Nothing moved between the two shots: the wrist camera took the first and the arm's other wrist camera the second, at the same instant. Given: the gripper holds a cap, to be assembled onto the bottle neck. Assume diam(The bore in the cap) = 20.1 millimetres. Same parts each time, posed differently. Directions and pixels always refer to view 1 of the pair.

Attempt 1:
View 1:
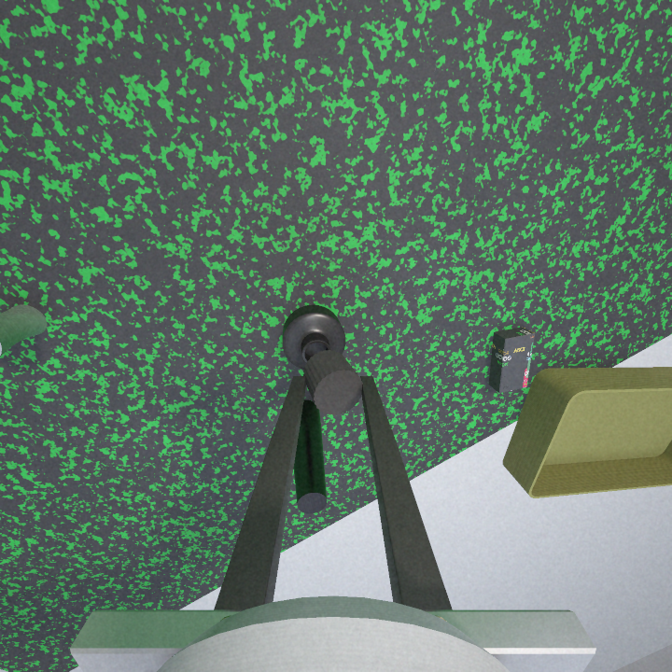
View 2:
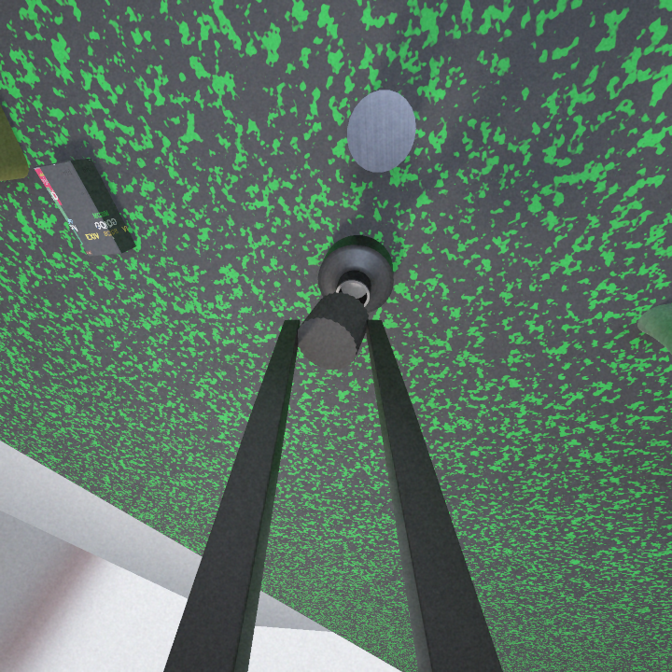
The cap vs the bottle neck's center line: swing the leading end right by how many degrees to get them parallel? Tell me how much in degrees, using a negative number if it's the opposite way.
10

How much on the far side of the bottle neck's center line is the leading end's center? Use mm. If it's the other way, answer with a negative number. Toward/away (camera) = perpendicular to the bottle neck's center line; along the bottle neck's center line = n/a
0.5

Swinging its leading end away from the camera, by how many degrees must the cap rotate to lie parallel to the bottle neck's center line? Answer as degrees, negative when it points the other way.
2

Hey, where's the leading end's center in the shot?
[325, 370]

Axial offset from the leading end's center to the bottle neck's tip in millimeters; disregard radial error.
21.5 mm

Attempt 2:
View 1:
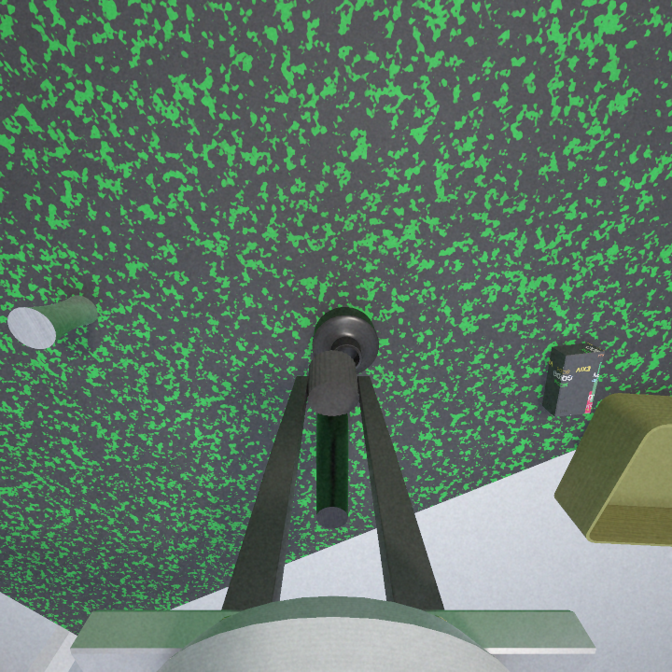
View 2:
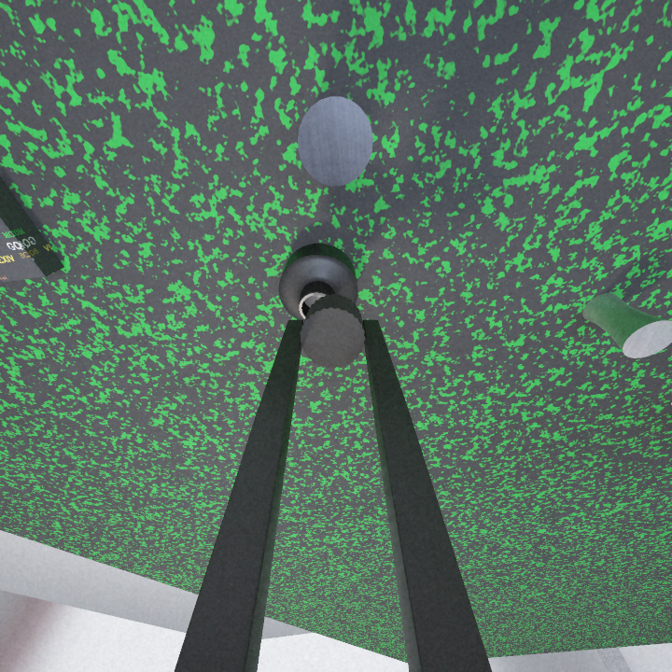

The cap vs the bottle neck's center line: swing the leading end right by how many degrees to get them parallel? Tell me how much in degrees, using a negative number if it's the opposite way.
1

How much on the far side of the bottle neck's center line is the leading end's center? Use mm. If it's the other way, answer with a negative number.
-0.6

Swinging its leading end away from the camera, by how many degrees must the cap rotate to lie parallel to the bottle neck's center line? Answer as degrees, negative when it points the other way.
15

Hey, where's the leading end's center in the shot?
[332, 367]

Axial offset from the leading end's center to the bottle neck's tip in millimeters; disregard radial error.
10.8 mm
